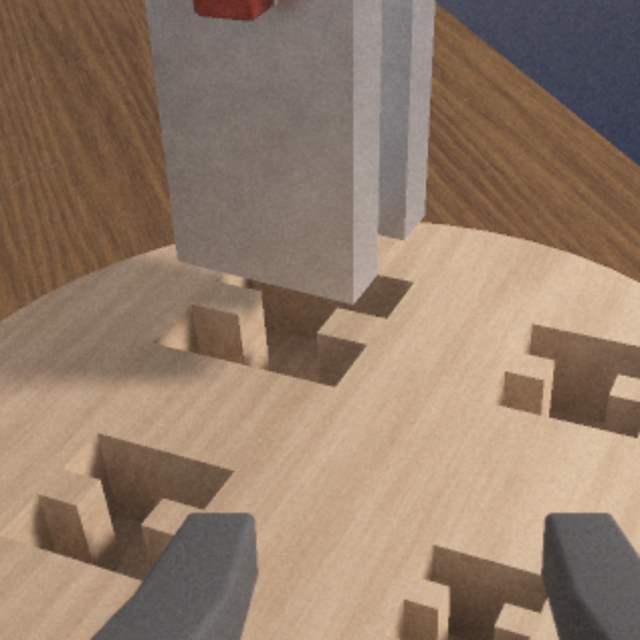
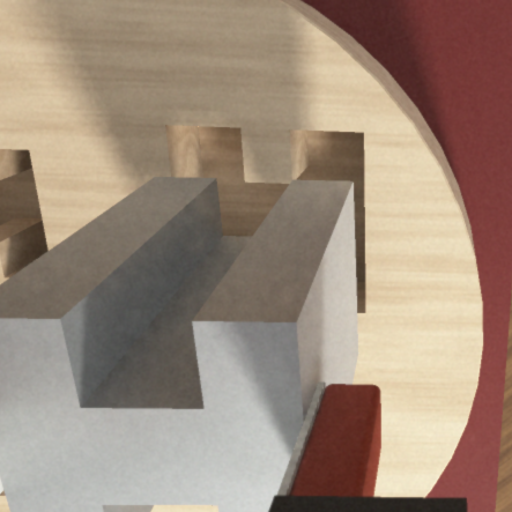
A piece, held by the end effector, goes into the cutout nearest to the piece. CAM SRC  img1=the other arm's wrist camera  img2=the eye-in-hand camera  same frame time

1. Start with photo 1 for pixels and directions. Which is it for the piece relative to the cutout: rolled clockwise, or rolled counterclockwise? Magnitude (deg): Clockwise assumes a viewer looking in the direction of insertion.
1° counterclockwise
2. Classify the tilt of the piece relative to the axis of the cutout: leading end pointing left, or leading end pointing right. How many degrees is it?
2° left
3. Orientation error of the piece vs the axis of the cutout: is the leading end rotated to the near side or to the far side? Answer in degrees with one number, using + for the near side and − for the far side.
-1
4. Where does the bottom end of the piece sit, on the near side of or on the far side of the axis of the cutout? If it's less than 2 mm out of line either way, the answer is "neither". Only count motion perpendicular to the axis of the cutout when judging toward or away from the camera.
neither
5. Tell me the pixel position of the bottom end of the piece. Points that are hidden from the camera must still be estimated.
(305, 237)
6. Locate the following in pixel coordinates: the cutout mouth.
(288, 311)
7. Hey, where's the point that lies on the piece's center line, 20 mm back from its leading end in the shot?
(302, 150)
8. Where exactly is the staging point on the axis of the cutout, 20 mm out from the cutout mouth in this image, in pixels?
(280, 232)
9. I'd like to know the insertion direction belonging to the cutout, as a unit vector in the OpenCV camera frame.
[0.01, 0.74, 0.67]
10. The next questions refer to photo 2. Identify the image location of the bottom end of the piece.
(262, 270)
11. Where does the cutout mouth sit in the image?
(271, 224)
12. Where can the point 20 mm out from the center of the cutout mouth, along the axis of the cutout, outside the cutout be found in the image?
(250, 249)
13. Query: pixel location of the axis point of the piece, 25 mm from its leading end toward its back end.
(233, 320)
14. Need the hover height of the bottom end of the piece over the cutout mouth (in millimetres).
18.9
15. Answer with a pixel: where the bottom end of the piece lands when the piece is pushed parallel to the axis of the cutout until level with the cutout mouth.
(280, 244)
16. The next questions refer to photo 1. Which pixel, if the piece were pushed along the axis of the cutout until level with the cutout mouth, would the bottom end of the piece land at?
(311, 311)
